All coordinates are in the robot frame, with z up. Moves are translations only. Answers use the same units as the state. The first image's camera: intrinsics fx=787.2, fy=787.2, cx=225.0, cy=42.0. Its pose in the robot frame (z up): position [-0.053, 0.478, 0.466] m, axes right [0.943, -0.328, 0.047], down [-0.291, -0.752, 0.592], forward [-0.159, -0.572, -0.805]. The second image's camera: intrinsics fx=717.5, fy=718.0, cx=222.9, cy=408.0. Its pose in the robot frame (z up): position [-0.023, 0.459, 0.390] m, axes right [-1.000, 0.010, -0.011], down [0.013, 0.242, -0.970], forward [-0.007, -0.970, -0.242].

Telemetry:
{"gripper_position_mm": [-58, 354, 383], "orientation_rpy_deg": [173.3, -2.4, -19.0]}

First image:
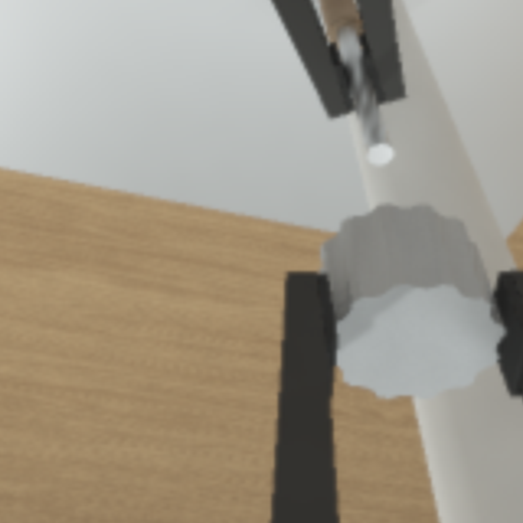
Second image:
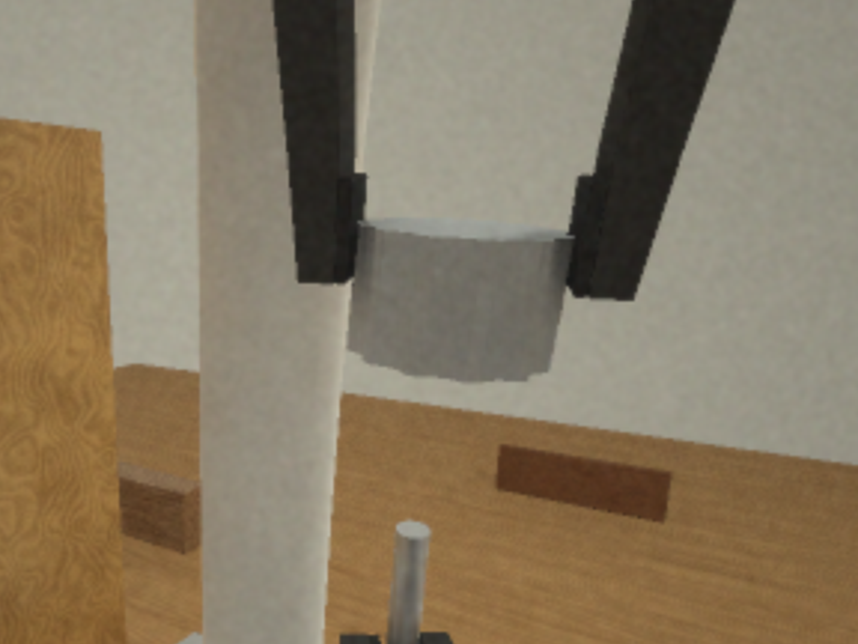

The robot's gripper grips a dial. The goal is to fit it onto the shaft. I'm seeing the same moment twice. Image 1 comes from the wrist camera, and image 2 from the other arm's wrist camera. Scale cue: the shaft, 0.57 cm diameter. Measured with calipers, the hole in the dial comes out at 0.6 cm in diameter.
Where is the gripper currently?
[-58, 354, 383]
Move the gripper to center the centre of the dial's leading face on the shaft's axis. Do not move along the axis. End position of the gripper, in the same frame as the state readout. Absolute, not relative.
[-55, 355, 383]
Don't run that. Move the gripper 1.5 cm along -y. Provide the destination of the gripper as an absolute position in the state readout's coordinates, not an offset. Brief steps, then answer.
Now at [-58, 354, 383]
Move by [0, -15, 0]
x: -58 + 0 = -58
y: 354 - 15 = 339
z: 383 + 0 = 383
Answer: [-58, 339, 383]
